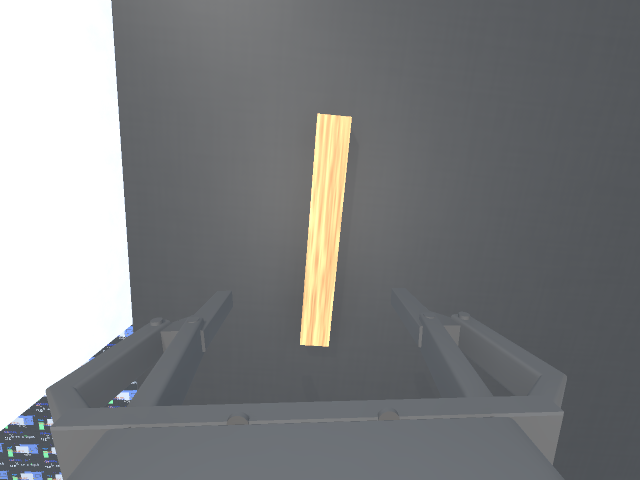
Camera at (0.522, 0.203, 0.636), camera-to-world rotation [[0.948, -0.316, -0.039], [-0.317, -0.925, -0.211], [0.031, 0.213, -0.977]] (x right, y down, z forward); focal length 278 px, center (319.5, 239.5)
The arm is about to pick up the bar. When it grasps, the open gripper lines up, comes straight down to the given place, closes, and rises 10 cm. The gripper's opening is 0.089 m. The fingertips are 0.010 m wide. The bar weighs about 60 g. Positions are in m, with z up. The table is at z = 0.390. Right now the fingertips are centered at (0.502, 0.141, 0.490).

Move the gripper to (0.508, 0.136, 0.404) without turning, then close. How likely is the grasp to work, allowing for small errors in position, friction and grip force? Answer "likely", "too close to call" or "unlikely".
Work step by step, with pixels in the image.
Open fingertips: (269, 260) and (372, 259)
Their height above the table: 0.014 m
Way in: clear.
The fingers overlap it by 0.005 m from their tips.
Width at the pads: 0.026 m
Once gripped, the pads press on it about 5° from head-on.
Weight: about 60 g
Center of mass: (323, 238), 0.018 m horizontally from the middle of where it's gripped
The pads can hold that.
Answer: likely

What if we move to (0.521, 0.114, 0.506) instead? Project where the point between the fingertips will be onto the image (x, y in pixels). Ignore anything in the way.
(364, 344)

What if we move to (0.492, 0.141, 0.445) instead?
(299, 275)

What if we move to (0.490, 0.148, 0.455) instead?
(293, 272)

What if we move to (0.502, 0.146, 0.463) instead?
(309, 273)
